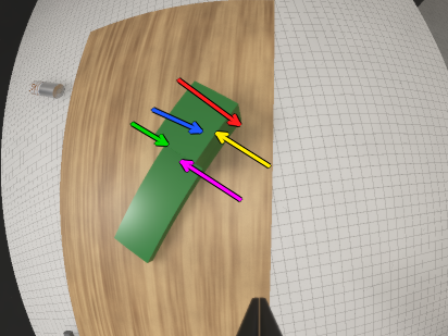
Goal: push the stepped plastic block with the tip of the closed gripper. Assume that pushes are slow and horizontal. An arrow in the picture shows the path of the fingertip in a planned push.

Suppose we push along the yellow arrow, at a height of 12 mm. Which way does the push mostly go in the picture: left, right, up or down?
left

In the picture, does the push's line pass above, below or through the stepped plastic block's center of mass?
Above it

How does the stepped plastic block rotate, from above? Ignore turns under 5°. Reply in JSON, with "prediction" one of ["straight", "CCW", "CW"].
{"prediction": "CCW"}
